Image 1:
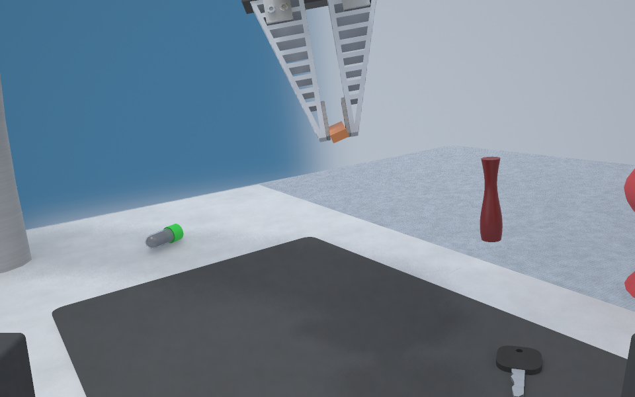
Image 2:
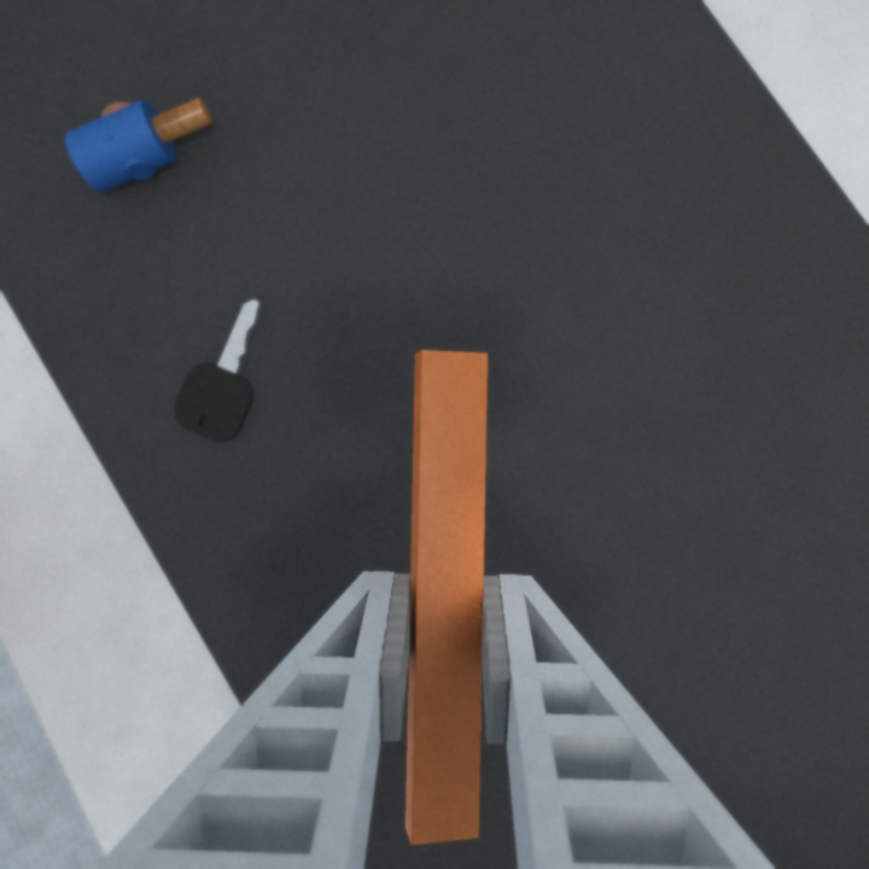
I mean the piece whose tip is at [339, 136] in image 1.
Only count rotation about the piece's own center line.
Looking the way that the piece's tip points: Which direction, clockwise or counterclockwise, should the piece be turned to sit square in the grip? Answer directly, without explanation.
Counterclockwise
